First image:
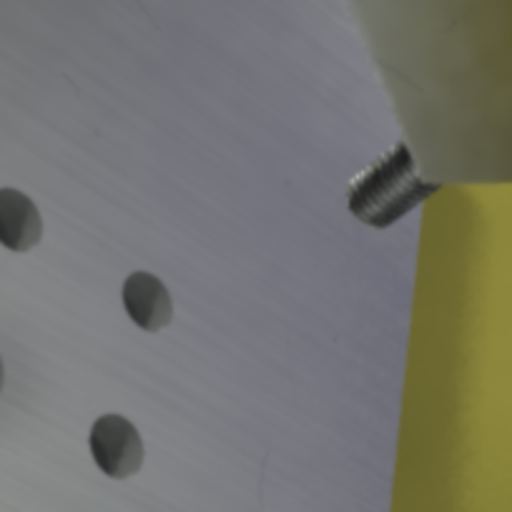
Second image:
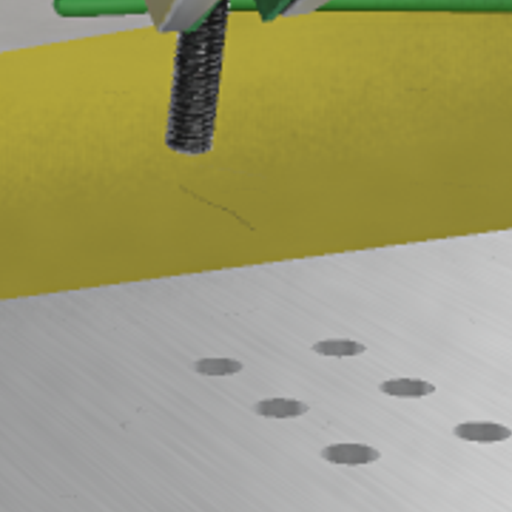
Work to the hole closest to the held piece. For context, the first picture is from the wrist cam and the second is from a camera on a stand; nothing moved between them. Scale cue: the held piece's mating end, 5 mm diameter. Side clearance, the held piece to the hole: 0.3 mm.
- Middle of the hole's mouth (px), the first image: (147, 301)
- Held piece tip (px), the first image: (368, 203)
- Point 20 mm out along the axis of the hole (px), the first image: (315, 220)
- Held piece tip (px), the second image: (188, 145)
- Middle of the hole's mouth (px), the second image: (216, 366)
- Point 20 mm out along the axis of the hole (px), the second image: (215, 179)
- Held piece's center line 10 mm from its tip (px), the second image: (198, 54)
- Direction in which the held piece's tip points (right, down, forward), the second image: [-0.06, 0.89, 0.44]
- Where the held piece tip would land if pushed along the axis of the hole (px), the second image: (190, 362)
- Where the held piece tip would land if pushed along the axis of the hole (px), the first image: (172, 297)
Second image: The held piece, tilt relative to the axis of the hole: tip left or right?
Left
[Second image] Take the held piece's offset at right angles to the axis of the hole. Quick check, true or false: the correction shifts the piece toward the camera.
True
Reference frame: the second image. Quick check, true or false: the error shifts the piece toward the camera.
False
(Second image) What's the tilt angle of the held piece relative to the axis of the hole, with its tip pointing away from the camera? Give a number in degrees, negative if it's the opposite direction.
11
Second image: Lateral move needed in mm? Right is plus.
3 mm
